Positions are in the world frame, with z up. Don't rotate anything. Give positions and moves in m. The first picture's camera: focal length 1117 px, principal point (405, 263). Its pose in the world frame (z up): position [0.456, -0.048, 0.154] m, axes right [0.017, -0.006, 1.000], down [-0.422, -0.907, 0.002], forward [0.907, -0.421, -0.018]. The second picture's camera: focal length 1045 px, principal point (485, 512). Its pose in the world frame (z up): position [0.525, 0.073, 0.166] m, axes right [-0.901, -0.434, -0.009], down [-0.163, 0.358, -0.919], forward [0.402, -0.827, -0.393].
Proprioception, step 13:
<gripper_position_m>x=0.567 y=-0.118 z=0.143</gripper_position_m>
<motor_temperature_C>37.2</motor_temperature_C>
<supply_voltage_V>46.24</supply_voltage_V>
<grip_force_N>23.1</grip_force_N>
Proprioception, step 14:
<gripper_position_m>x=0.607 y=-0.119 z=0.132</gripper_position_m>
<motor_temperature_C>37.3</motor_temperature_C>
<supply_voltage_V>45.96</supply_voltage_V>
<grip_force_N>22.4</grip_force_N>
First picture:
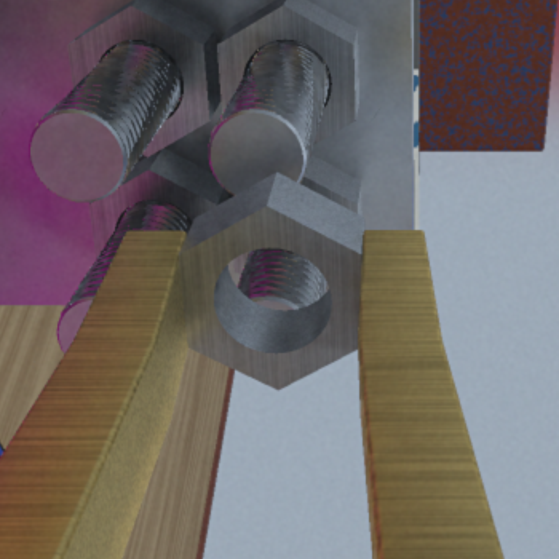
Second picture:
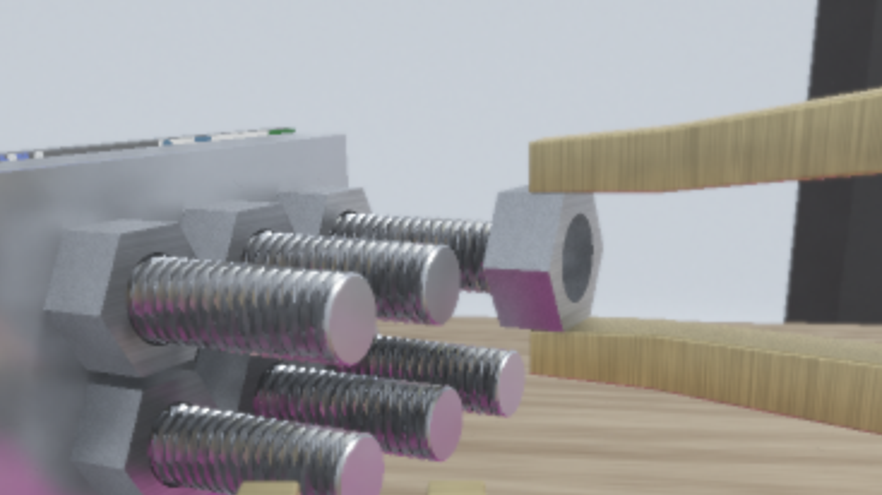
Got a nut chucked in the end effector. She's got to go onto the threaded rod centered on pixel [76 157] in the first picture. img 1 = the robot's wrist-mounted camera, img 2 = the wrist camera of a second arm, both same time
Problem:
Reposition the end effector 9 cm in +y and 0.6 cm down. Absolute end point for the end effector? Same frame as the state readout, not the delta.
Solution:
x=0.607 y=-0.029 z=0.126

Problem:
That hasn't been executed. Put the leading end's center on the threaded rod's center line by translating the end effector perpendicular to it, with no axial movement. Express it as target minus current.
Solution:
x=0.000 y=0.014 z=-0.032
